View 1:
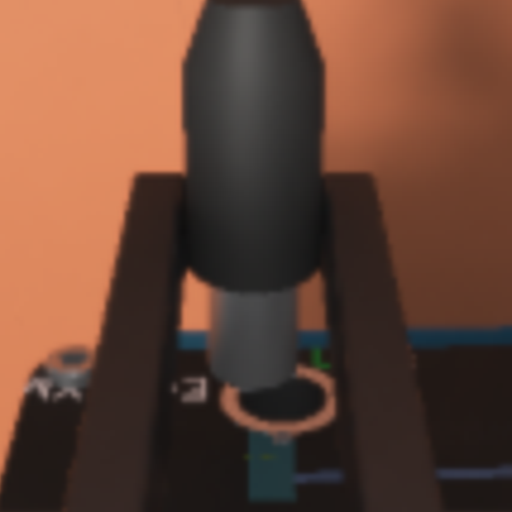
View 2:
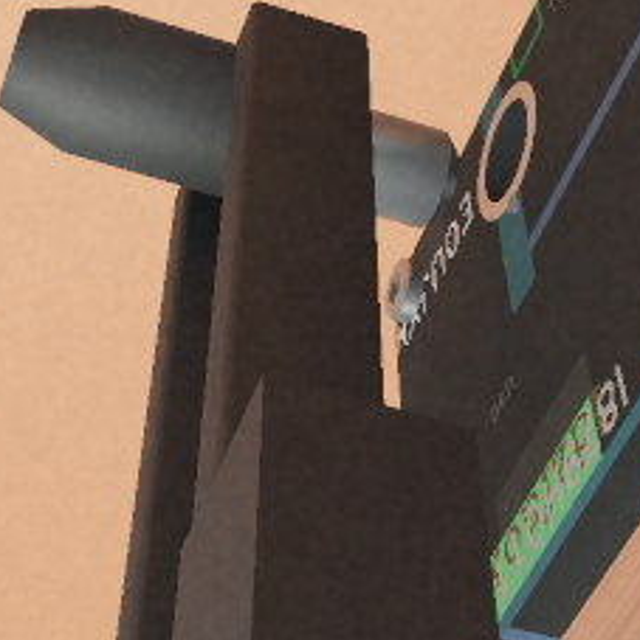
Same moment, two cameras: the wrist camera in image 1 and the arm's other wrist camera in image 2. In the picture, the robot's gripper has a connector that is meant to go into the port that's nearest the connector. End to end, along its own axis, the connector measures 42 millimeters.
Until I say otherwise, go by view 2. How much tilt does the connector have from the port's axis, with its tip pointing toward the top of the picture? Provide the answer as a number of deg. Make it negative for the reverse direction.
-1
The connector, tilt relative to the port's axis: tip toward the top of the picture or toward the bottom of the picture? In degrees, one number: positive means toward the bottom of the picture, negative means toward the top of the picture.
1
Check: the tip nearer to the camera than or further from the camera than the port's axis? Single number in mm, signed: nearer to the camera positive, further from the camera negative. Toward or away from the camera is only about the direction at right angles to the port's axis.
0.9
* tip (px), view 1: (253, 375)
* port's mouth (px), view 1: (282, 398)
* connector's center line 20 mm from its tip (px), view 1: (253, 209)
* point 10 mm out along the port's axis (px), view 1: (282, 322)
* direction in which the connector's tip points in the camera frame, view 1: [0.00, 0.92, 0.39]
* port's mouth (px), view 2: (506, 150)
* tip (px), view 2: (445, 183)
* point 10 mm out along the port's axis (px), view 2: (408, 123)
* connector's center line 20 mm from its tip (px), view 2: (245, 125)
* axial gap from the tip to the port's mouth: 5.2 mm
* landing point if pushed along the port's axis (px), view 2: (497, 197)
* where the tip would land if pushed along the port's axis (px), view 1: (254, 415)
